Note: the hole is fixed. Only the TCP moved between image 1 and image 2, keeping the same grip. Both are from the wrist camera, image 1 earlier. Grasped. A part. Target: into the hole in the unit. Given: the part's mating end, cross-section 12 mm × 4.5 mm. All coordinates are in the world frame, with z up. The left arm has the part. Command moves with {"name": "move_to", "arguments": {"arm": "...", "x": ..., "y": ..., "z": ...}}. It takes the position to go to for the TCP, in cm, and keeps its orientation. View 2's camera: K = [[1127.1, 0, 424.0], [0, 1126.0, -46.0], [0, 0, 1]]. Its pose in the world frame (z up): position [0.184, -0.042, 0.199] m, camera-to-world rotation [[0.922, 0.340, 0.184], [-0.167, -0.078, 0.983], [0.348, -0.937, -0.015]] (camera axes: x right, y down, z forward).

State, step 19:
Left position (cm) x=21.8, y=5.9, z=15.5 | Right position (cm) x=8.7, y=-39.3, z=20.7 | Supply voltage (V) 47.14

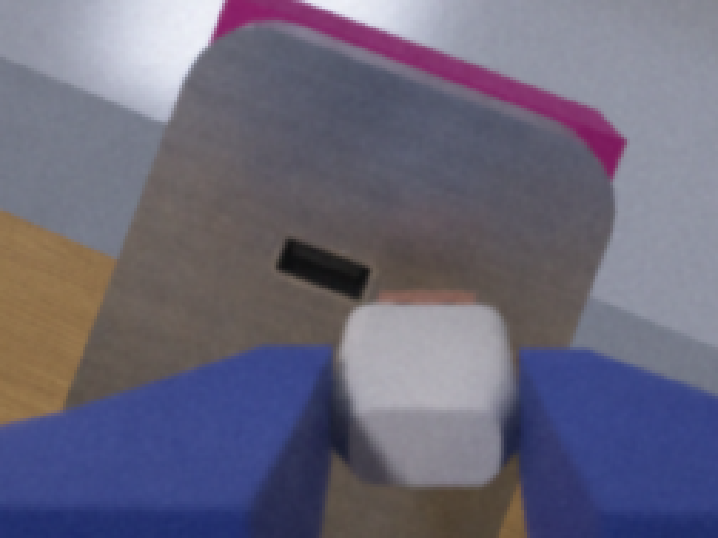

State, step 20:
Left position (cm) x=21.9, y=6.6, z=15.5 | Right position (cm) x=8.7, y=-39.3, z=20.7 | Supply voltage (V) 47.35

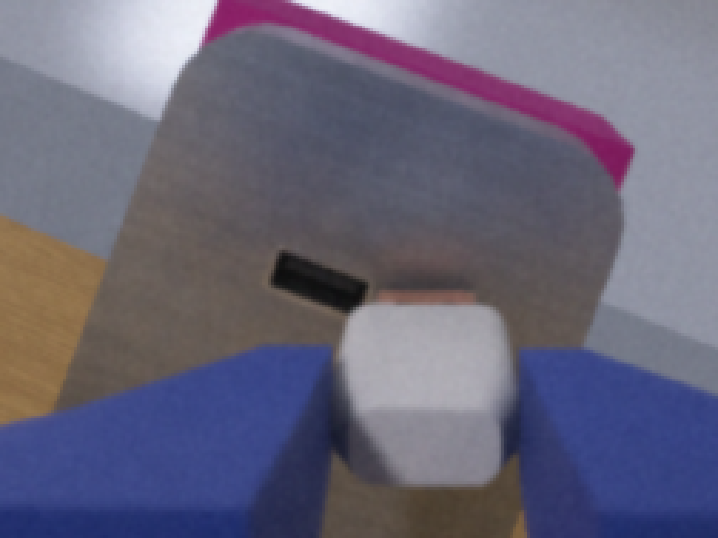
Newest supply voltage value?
47.35 V
